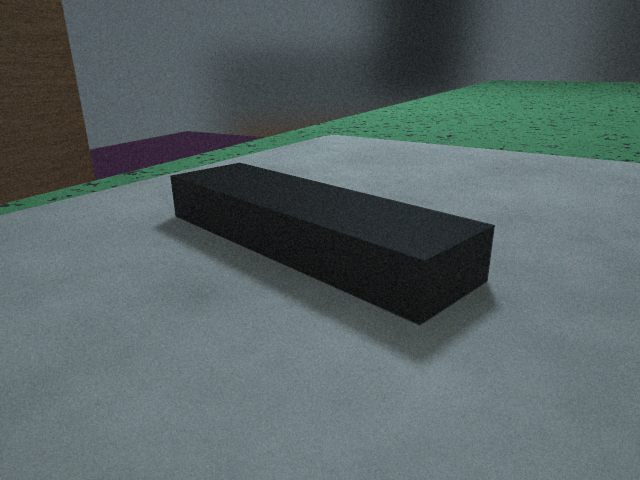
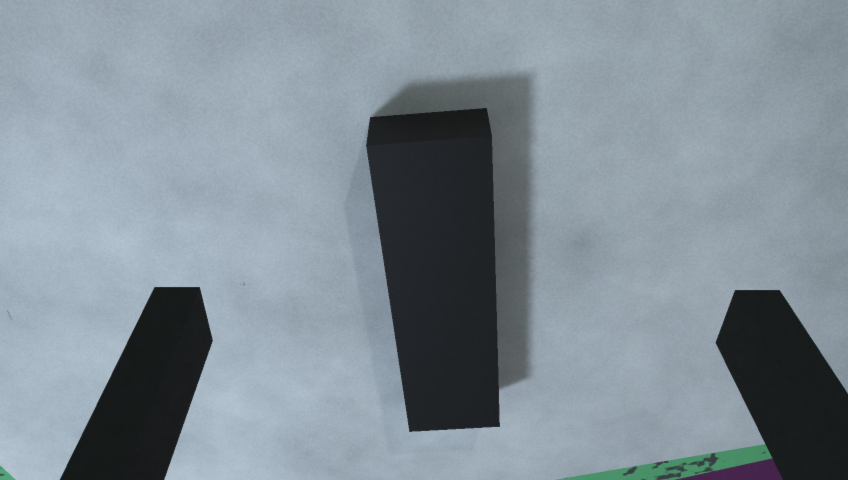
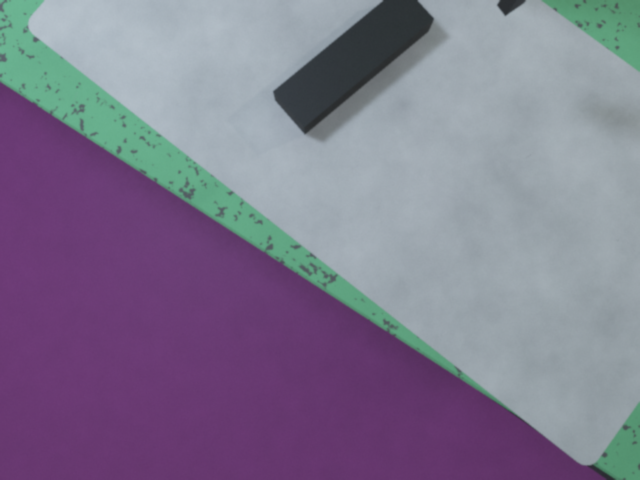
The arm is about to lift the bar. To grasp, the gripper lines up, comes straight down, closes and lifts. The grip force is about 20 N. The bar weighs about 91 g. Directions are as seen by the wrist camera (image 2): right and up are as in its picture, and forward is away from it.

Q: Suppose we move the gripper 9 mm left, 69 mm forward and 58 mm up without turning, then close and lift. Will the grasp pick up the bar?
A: No
